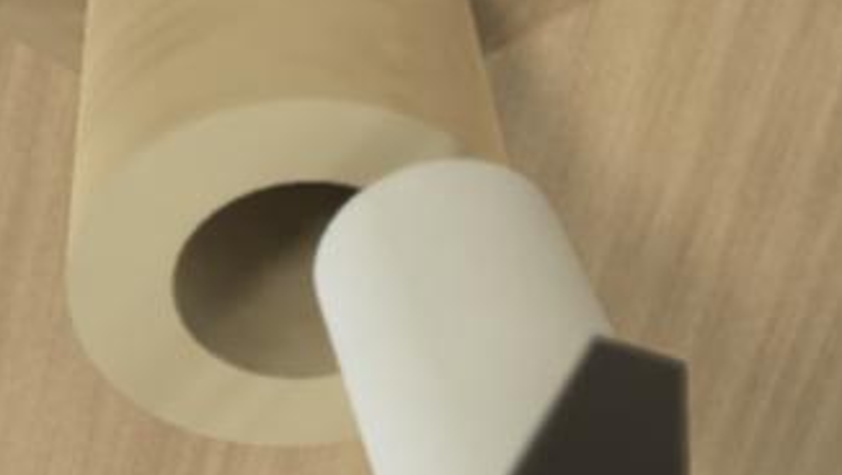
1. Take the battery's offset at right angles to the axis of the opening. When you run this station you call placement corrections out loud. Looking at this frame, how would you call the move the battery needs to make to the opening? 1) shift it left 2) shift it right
1
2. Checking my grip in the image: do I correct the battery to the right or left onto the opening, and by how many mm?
Left, 7.7 mm
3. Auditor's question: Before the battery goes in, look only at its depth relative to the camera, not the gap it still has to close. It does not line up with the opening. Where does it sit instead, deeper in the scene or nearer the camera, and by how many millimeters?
Nearer the camera, 3.4 mm
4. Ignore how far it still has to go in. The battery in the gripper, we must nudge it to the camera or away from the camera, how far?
Away from the camera, 3.4 mm.
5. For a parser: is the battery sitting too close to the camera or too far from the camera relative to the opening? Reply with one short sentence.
It is too close to the camera.
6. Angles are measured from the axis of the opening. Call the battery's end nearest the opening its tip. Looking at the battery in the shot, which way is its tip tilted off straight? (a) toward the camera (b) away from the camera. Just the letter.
a
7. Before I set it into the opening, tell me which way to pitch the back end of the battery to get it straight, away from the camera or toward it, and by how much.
Toward the camera by 2°
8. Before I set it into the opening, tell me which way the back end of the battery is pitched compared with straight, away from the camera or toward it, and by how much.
Away from the camera by 2°
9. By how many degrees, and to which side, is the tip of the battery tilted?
7° to the left
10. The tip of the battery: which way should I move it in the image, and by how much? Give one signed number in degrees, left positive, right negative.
-7°
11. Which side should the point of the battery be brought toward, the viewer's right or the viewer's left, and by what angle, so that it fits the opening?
The viewer's right, 7°
